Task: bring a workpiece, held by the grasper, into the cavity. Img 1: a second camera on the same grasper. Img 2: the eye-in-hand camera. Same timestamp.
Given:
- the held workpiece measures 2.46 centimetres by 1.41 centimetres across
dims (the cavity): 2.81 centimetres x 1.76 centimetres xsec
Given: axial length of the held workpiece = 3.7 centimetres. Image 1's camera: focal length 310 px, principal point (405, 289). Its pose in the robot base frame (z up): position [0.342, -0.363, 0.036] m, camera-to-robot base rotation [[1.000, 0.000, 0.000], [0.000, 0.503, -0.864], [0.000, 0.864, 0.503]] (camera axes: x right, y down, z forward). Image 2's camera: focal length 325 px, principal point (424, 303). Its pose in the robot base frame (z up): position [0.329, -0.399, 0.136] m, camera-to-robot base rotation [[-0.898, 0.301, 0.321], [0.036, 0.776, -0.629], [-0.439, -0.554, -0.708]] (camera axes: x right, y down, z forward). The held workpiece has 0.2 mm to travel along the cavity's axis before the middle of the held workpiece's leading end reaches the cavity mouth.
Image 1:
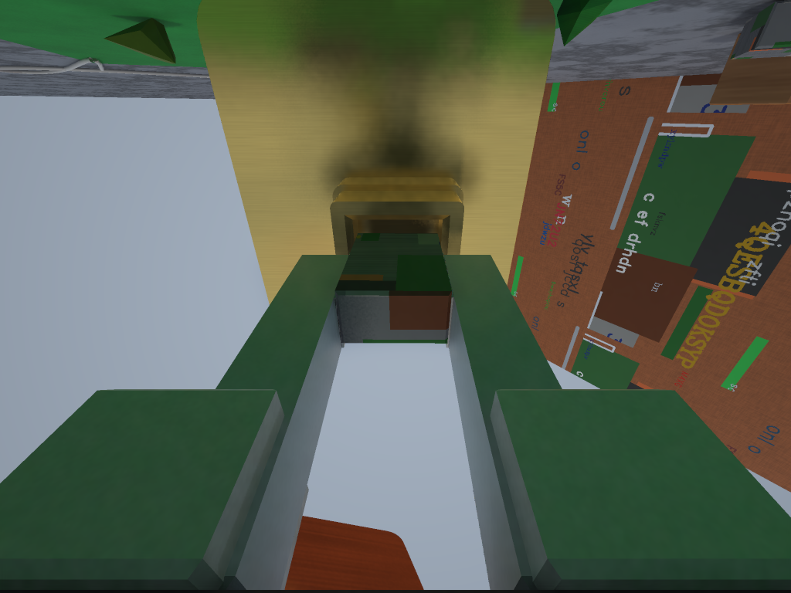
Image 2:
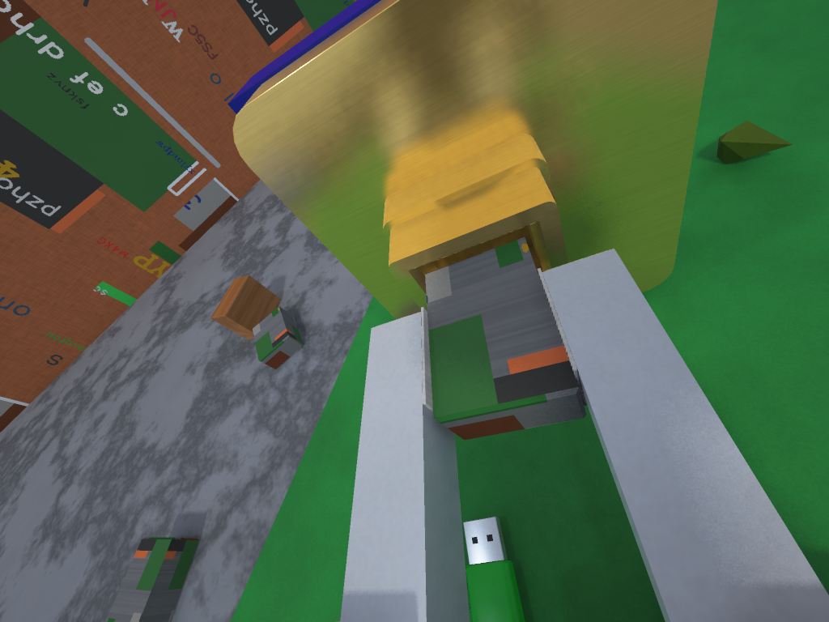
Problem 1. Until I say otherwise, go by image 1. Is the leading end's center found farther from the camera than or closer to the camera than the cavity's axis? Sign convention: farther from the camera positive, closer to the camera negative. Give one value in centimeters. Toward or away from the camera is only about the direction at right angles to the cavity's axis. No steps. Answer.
0.16
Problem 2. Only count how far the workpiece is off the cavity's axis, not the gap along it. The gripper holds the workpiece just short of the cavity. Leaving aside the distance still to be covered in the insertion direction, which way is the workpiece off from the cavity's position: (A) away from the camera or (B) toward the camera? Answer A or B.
A
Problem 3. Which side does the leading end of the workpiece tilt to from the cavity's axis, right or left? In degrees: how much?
0°
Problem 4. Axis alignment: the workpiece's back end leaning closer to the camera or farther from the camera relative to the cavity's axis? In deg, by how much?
0°
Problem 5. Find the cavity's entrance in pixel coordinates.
(397, 248)
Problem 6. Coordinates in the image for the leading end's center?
(398, 253)
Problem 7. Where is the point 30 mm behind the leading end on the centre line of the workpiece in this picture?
(394, 303)
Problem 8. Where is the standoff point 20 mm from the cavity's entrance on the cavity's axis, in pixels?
(396, 277)
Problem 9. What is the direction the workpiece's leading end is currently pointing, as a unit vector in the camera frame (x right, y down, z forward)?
[0.00, -0.50, 0.87]
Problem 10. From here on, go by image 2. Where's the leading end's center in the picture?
(481, 272)
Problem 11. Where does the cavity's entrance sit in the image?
(483, 276)
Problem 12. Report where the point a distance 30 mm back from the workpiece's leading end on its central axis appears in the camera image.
(504, 384)
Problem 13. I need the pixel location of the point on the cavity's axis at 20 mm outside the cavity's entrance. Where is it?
(497, 342)
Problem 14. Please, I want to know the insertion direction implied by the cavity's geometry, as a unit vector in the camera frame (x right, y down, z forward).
[-0.04, -0.78, 0.63]
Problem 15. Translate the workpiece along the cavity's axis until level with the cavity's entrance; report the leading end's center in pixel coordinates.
(481, 272)
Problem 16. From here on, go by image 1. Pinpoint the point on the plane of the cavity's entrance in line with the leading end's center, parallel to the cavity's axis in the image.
(398, 253)
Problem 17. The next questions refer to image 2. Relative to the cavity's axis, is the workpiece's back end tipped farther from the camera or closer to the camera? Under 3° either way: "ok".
ok
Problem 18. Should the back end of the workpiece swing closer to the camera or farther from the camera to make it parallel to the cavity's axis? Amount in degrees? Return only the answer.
0°
